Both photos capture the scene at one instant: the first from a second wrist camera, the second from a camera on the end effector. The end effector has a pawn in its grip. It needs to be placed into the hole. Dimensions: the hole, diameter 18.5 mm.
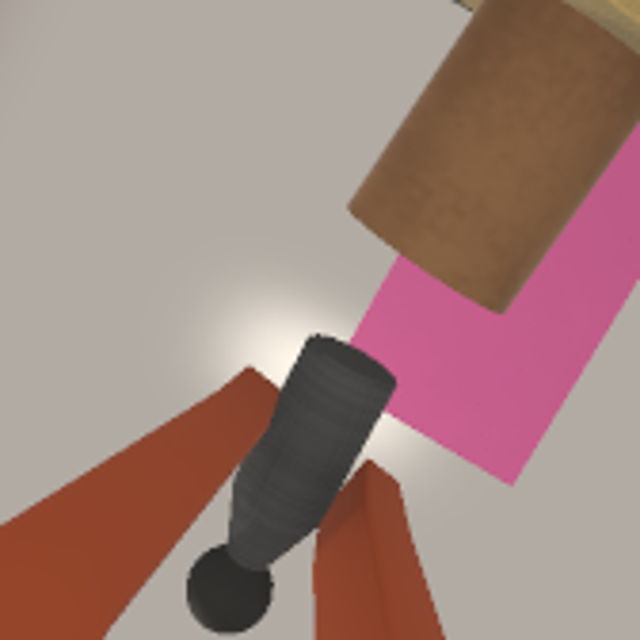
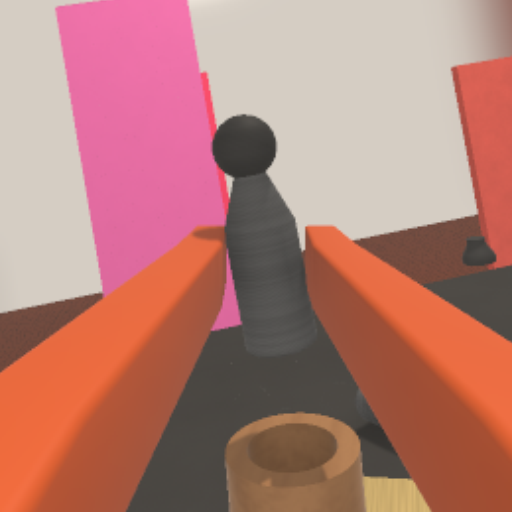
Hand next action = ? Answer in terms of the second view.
Swing the pawn's tail end 6 degrees right, pivoting on its leading end. Move the pawn 5 mm closer to the camera. Then slide it straight in.
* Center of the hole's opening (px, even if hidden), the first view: (425,259)
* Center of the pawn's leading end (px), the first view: (354,358)
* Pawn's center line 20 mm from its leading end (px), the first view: (294,469)
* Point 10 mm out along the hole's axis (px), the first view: (387,315)
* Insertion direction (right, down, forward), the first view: [0.55, -0.82, -0.16]
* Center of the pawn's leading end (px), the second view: (282,343)
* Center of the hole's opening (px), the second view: (292,446)
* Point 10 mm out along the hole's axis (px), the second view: (287,397)
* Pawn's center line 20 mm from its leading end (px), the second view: (264,250)
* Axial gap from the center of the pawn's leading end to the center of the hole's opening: 19 mm
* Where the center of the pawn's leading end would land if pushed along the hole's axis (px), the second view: (290,433)
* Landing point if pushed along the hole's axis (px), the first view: (425,254)
